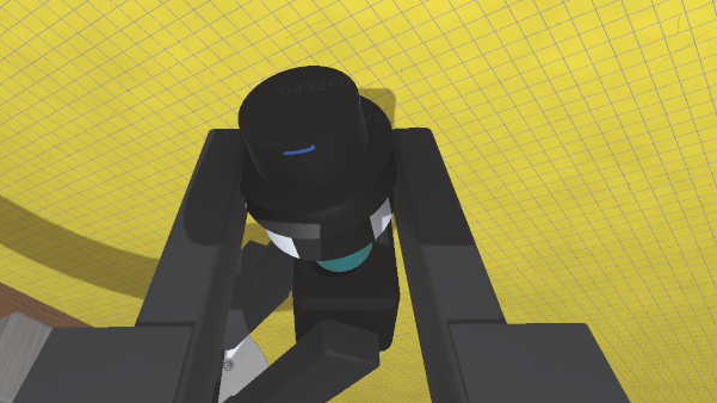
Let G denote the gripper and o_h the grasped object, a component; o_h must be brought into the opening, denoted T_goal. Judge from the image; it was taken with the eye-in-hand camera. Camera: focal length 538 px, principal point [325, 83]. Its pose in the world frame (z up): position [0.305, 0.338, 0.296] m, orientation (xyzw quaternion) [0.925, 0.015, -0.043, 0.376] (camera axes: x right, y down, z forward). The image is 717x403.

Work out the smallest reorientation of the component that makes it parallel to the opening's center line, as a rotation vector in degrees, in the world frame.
[-1, -1, -12]
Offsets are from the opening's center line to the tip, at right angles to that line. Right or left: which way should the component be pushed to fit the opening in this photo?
It should be pushed to the left.
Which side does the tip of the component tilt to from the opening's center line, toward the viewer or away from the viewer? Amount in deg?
0.6° away
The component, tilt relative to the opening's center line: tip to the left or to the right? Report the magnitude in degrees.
11.7° right
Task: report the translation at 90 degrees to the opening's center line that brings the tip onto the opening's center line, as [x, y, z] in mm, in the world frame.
[-2.3, -0.6, -6.7]
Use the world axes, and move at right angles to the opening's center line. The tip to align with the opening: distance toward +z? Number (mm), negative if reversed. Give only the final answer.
-6.7
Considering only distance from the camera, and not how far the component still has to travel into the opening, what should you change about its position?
Move it farther from the camera
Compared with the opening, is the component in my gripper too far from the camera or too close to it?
It's too close to the camera.
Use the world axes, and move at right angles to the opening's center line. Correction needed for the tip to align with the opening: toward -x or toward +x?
-x
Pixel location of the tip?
[342, 244]
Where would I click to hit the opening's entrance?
[335, 251]
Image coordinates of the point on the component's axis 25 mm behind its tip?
[324, 189]
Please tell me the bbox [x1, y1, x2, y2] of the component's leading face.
[313, 220, 371, 271]
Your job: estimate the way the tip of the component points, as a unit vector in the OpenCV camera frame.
[0.20, 0.76, 0.62]
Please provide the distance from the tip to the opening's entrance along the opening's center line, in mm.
13.5
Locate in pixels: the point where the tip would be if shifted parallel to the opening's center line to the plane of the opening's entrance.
[341, 271]
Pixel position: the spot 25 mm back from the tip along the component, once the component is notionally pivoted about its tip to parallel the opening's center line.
[344, 188]
